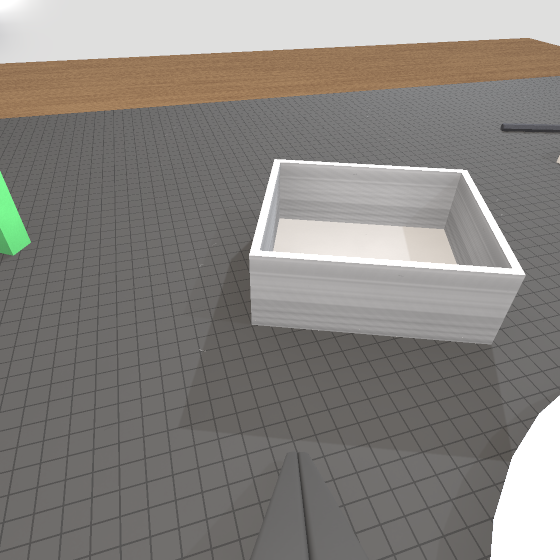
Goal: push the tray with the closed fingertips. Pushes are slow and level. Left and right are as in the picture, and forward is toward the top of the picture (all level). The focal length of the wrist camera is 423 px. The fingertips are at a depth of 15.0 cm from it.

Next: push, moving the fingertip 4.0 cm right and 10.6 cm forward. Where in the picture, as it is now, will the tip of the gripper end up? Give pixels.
[363, 272]

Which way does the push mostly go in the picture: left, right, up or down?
up

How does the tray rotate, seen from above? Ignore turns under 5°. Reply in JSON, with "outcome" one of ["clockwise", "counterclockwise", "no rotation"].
{"outcome": "no rotation"}
